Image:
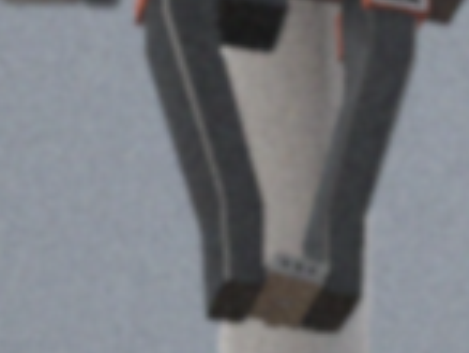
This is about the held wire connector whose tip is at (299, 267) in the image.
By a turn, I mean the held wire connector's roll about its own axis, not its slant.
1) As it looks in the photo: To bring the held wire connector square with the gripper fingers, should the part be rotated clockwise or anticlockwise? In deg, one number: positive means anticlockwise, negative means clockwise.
9
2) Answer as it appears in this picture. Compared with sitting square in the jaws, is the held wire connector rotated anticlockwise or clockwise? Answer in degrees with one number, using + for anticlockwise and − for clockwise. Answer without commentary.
-9
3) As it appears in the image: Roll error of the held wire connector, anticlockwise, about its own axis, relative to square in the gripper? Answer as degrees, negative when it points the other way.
-9
